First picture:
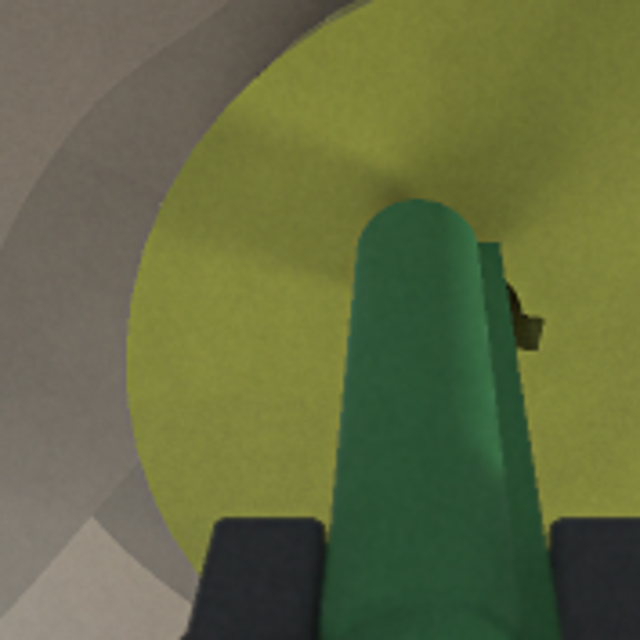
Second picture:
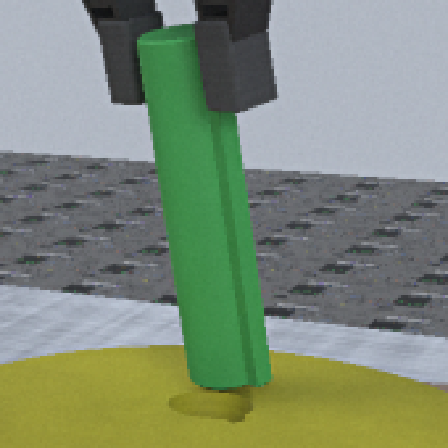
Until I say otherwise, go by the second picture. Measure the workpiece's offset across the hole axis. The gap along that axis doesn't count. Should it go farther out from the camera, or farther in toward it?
Farther in toward the camera, 12.4 mm.
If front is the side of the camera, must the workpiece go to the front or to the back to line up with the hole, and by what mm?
To the front, 12.4 mm.
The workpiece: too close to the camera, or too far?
Too far
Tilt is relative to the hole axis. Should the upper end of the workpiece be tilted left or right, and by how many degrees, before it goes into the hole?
Right, 9 degrees
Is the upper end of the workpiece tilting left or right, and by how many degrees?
Left, 9 degrees
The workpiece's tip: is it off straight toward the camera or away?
Away, by 7°.
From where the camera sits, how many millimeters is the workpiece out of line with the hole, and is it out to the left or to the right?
3.6 mm, to the right
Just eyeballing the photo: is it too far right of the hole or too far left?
It's too far right.
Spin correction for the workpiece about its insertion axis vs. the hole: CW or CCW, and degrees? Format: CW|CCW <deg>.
CW 9
